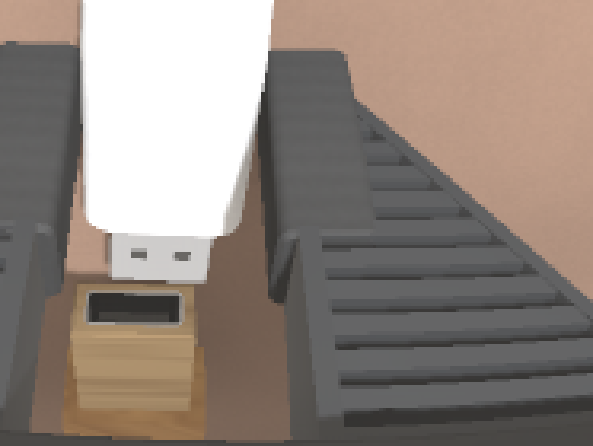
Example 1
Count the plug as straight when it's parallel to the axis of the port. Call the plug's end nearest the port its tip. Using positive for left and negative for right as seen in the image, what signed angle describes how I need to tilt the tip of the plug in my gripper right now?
-1.6°

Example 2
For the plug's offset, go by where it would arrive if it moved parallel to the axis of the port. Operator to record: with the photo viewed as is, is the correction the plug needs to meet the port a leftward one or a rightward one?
Leftward

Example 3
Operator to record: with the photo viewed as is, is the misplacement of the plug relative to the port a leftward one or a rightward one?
Rightward
